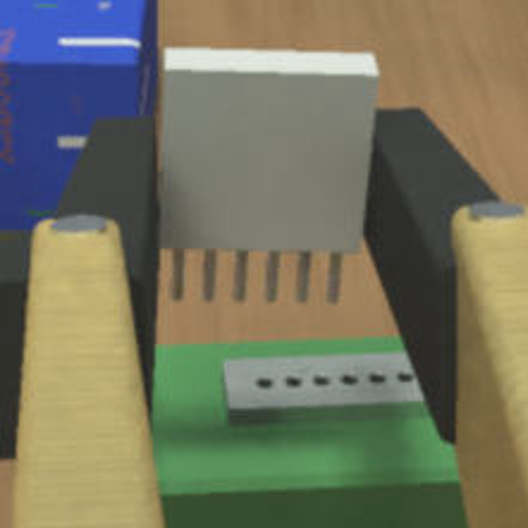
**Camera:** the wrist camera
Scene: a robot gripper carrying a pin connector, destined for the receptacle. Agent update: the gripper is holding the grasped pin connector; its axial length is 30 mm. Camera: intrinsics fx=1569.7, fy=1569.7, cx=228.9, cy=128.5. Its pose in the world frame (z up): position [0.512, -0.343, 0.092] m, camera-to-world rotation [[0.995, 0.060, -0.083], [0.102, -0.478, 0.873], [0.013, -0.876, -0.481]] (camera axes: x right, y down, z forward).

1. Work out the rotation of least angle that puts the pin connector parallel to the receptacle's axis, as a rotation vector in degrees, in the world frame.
[0, -2, 0]
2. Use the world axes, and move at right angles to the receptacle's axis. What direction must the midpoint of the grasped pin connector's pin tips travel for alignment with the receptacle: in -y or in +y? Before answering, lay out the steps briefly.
Move right ≈ 9.9 mm, along [1.00, 0.04, 0.00]
Move away from the camera ≈ 10.6 mm, along [-0.04, 1.00, 0.00]
y: 9.9 × 0.04 + 10.6 × 1.0 = 11.0 mm
So: +y
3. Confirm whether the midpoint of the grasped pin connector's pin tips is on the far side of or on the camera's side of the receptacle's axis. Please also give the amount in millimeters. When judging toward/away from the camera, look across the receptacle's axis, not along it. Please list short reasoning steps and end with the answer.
Tip at [254, 299], receptacle at [335, 379]
Gap along the axis ≈ 18.9 mm
Pushed straight in, it lands at [251, 430]
Its miss has a component of 55.5 px towards the camera
Scale that way ≈ 5.23 px/mm
Offset = 55.5 / 5.23 = 10.6 mm
So: 10.6 mm to the camera's side
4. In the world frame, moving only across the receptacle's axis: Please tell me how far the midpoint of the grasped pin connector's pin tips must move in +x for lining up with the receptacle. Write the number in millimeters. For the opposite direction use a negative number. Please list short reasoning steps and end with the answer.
Move right ≈ 9.9 mm, along [1.00, 0.04, 0.00]
Move away from the camera ≈ 10.6 mm, along [-0.04, 1.00, 0.00]
x: 9.9 × 1.0 + 10.6 × -0.04 = 9.5 mm
So: 9.5
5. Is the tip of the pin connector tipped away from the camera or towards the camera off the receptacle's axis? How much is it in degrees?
0 degrees
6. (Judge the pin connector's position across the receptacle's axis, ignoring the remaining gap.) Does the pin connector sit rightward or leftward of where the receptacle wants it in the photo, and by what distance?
Leftward, 9.9 mm
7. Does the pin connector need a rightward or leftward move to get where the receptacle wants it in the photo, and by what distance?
Rightward, 9.9 mm
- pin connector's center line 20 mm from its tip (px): [265, 144]
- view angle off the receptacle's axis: 52 degrees
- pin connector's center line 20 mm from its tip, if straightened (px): [258, 144]
